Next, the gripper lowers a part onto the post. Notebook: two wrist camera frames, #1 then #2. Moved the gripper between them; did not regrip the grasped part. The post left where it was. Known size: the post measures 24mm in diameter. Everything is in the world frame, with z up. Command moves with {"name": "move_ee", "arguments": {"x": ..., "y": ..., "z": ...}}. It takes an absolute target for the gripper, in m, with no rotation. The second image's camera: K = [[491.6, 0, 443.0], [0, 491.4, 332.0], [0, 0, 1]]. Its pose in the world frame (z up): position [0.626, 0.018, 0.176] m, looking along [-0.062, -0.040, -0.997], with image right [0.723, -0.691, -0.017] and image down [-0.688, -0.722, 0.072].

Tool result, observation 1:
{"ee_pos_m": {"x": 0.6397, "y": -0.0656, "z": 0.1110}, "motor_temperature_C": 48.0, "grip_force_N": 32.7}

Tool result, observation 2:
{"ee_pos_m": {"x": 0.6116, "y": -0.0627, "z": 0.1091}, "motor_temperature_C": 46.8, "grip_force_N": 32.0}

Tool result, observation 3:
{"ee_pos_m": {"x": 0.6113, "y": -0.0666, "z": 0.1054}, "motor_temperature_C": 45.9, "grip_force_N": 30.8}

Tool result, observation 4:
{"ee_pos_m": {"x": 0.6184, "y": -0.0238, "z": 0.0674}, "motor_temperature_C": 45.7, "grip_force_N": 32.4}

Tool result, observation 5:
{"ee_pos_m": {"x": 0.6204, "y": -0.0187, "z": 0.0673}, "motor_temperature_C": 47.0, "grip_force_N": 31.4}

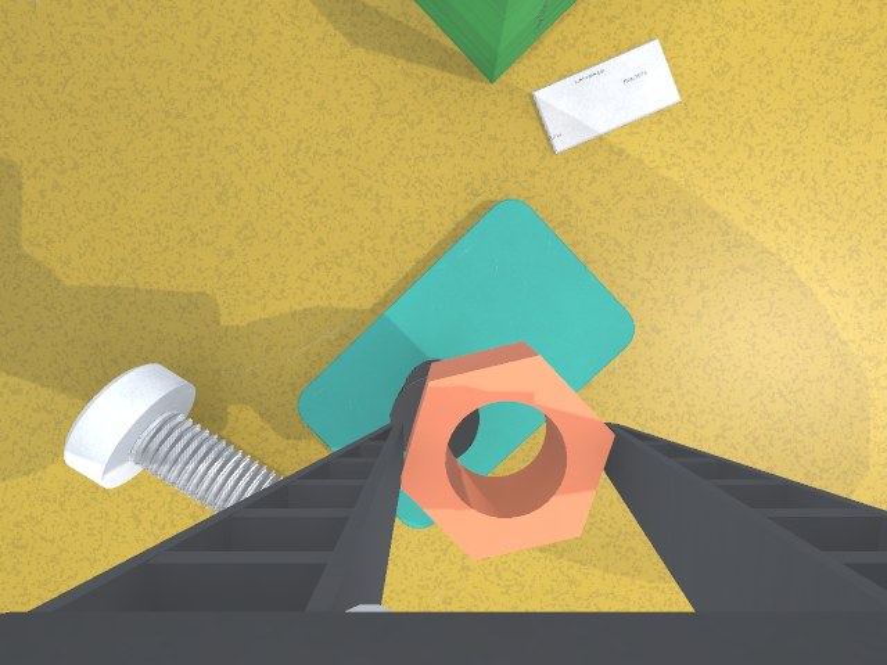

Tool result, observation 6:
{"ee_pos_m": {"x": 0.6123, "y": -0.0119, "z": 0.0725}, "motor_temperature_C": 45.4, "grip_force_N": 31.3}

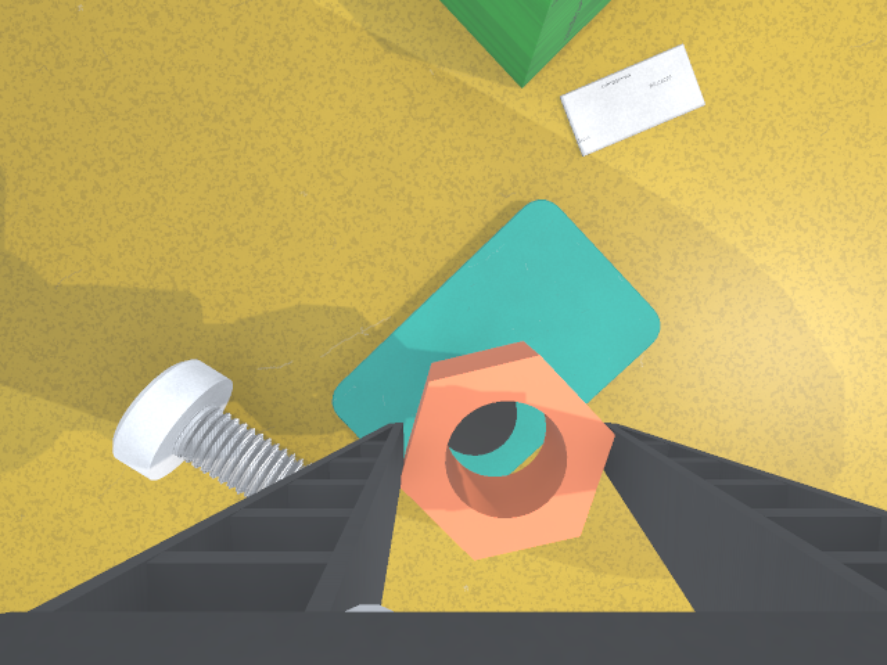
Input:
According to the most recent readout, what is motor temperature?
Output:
45.4 C
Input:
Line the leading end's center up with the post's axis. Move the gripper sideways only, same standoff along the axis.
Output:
{"name": "move_ee", "arguments": {"x": 0.6091, "y": -0.0089, "z": 0.0725}}
